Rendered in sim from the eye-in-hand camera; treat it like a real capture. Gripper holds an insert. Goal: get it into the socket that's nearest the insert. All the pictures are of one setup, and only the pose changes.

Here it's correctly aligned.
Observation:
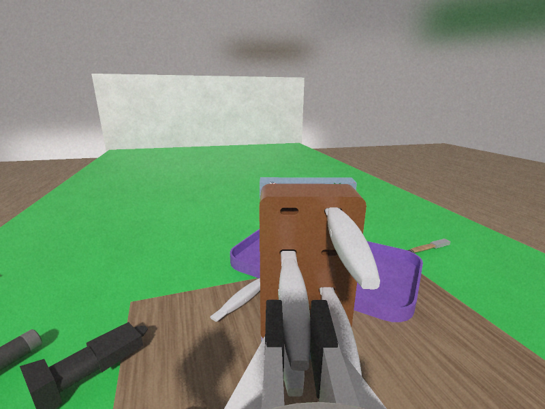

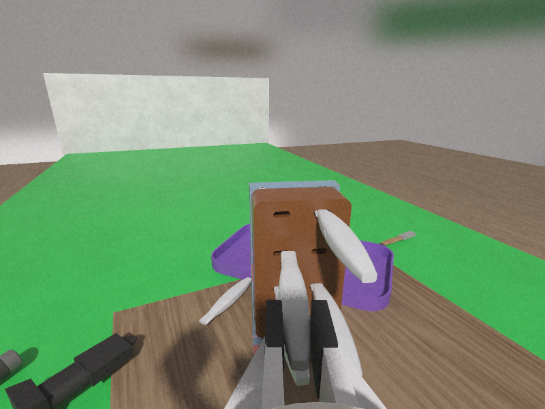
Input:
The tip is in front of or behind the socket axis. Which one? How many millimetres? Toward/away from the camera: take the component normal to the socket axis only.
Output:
5 mm in front

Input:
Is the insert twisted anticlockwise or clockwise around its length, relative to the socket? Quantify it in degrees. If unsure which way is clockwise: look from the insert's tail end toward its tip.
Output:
0 degrees

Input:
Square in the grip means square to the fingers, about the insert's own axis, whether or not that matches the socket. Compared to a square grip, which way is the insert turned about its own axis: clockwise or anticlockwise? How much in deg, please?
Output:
0 degrees

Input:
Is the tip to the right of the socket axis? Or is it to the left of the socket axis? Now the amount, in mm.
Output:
4 mm right

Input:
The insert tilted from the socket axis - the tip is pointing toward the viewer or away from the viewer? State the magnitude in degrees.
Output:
2 degrees away

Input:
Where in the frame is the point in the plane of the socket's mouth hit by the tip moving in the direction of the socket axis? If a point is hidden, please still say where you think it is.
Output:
(285, 245)

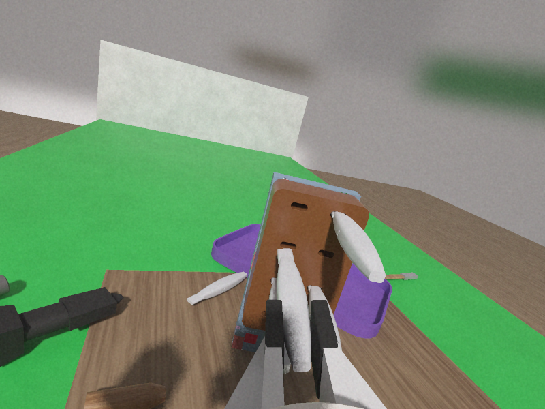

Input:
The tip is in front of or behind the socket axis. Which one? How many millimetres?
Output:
2 mm in front

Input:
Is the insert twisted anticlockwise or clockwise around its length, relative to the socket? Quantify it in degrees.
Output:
13 degrees anticlockwise

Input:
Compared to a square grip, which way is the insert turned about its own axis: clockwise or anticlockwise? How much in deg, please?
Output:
0 degrees

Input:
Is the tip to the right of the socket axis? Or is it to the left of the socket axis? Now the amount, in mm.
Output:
3 mm left

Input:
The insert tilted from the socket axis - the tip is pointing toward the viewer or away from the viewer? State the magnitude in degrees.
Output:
4 degrees toward

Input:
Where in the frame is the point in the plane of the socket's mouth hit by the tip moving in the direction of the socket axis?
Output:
(283, 242)

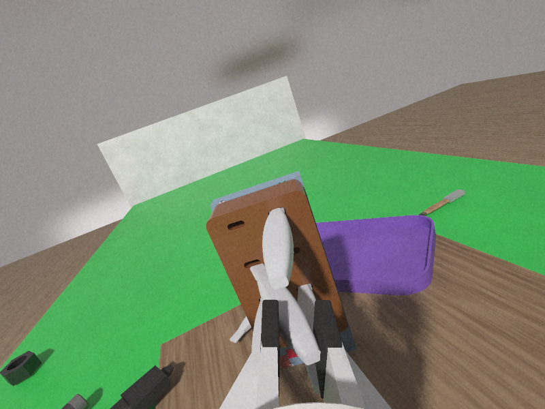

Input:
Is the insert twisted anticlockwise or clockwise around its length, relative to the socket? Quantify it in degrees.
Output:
11 degrees clockwise

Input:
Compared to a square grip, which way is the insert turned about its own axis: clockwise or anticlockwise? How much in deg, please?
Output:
10 degrees anticlockwise

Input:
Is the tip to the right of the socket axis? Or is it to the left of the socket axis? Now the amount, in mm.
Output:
3 mm right

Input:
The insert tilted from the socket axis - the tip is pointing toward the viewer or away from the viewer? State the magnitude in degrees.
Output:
9 degrees away

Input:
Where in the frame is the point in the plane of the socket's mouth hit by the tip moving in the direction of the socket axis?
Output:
(257, 264)

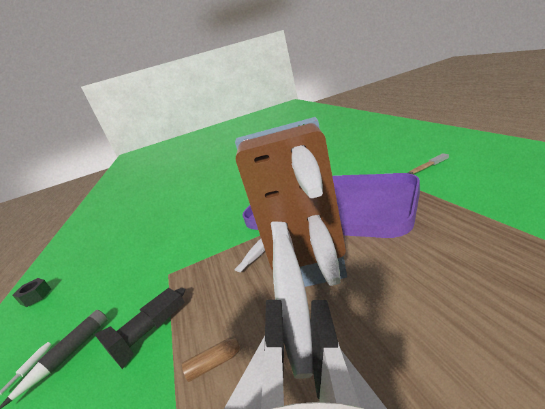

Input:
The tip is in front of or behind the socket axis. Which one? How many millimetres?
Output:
3 mm in front

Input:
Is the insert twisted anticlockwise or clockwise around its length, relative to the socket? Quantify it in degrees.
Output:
26 degrees clockwise

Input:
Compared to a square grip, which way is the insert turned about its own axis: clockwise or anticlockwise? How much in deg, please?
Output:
12 degrees clockwise

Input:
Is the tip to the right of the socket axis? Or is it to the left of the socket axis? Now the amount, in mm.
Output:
3 mm right

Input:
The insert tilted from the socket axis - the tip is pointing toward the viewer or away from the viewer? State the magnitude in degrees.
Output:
15 degrees toward

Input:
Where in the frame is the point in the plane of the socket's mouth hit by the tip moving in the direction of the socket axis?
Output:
(275, 190)
